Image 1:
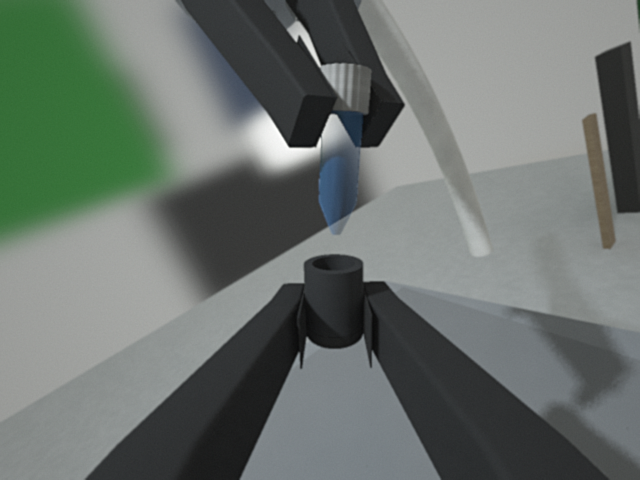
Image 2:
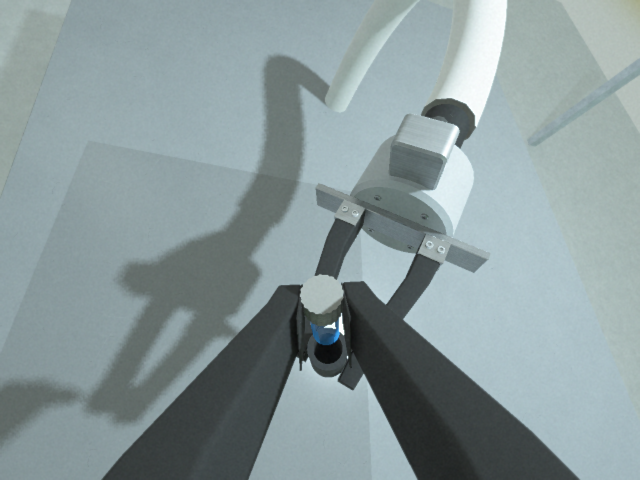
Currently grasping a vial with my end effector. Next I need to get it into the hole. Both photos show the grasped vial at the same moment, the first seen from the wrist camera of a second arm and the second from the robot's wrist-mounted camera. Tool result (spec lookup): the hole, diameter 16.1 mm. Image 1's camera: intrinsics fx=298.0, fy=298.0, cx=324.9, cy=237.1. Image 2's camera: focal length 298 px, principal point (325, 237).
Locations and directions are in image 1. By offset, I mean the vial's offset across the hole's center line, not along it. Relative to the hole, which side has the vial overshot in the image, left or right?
Right
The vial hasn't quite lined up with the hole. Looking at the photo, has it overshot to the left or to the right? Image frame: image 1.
It has overshot to the right.
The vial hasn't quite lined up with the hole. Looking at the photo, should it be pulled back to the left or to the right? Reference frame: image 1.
It should be pulled back to the left.
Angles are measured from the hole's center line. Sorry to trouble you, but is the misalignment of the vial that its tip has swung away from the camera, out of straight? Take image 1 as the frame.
Yes
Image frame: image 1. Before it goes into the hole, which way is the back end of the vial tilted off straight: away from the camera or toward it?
The back end is tilted 3° toward the camera.
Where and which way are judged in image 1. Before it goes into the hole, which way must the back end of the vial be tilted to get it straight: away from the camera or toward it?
The back end must be tilted 3° away from the camera.
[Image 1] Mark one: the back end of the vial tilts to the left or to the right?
right
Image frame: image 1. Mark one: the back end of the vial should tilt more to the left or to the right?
left
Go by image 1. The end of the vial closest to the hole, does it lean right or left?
It leans left.
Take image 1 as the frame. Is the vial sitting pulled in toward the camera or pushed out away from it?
Pulled in toward the camera, 1.6 mm.
